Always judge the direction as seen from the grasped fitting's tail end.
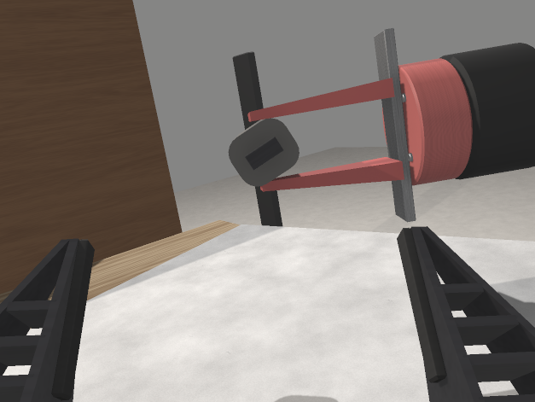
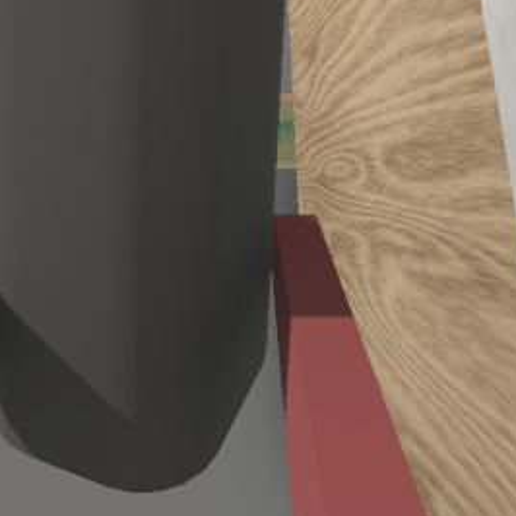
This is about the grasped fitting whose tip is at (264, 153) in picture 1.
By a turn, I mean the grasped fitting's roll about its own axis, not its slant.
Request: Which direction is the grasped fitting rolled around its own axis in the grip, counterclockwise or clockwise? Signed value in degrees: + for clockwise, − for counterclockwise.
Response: +23.8
